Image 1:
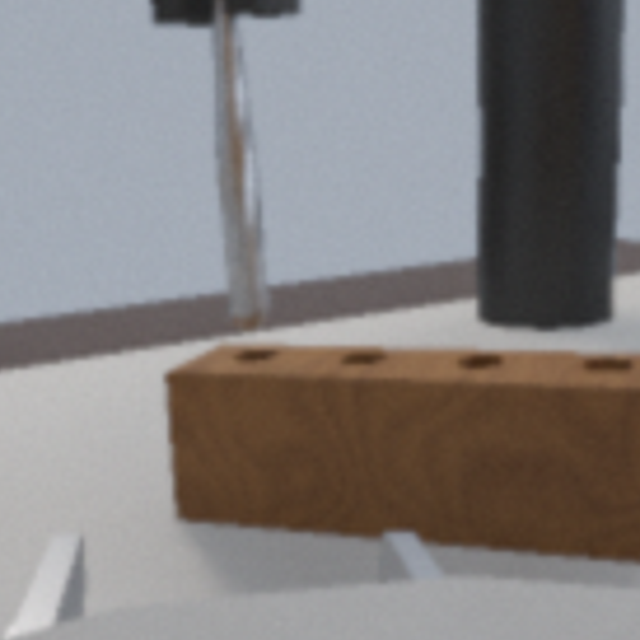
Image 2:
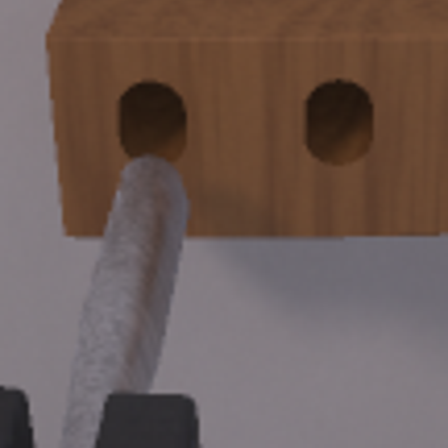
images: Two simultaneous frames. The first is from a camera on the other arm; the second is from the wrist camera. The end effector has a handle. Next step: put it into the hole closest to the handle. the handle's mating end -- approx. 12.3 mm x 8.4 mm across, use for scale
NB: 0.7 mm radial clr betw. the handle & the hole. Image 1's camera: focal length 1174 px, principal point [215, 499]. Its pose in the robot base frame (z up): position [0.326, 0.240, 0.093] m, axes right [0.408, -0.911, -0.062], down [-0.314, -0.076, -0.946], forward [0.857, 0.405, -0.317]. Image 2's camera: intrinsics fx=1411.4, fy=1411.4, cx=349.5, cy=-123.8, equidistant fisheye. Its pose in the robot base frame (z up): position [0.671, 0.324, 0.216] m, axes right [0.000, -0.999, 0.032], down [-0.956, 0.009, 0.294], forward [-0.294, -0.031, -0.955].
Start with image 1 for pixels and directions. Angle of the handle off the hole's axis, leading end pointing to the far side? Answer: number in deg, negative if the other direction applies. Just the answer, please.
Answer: -0.7

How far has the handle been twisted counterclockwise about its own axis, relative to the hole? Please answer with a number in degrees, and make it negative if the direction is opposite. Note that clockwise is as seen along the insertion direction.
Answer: 12.2

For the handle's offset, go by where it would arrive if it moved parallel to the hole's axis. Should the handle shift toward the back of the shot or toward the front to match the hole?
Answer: Toward the back

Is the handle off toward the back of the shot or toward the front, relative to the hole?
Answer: Toward the front

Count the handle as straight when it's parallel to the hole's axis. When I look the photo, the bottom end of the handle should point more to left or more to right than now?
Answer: left

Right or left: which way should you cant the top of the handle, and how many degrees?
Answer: Right, 1.7 degrees

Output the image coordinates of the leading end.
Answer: [250, 327]

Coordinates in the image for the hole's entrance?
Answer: [255, 355]

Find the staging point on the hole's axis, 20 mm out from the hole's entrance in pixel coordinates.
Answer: [250, 270]

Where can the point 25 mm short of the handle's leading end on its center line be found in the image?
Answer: [241, 217]

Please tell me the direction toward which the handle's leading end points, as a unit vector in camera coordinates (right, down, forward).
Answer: [0.09, 0.95, 0.30]

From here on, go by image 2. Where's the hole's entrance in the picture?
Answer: [152, 124]

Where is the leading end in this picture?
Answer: [159, 180]

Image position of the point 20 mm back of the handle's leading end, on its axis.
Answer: [140, 257]

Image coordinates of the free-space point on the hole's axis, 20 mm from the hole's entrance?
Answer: [137, 193]

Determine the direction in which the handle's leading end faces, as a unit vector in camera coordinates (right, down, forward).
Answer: [0.00, -0.29, 0.96]

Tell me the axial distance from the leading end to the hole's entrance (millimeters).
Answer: 7.5

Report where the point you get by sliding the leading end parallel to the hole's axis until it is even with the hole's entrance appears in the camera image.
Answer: [163, 155]

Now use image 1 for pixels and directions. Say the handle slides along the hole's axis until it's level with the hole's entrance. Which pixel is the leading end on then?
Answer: [252, 359]

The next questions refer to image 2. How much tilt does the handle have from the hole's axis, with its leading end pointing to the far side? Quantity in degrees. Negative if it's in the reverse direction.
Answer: -0.4
